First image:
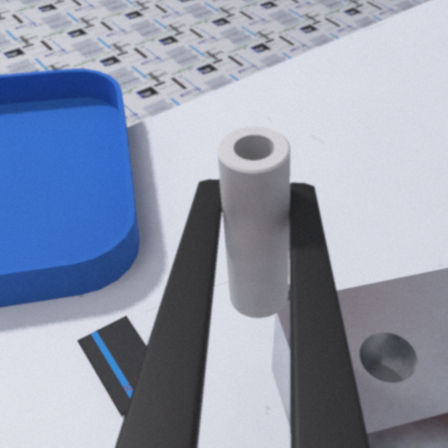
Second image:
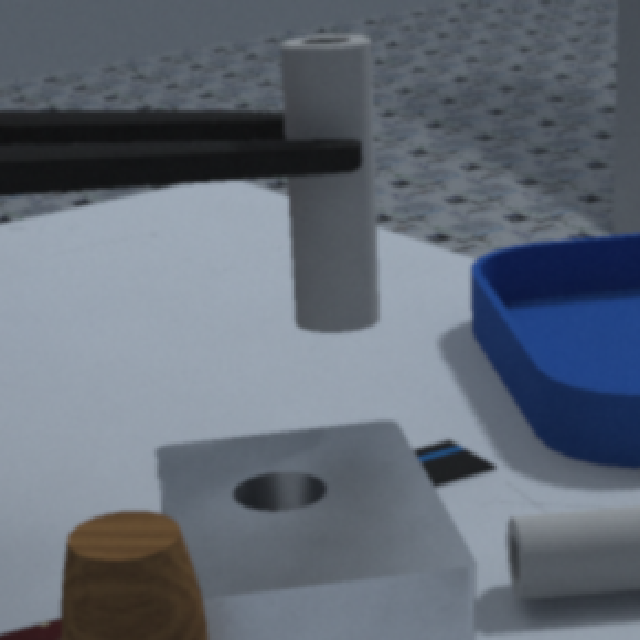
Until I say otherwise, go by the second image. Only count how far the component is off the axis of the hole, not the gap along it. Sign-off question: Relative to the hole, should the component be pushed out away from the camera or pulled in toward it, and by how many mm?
In toward the camera, 38.8 mm
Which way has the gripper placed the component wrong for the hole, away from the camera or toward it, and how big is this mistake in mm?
Away from the camera, 38.8 mm.
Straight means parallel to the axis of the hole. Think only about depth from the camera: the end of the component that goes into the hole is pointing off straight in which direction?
Toward the camera
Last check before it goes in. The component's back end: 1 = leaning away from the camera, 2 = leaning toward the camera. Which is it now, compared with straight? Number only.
1
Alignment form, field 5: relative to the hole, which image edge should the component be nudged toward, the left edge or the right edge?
Left edge
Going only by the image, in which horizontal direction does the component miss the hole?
Rightward
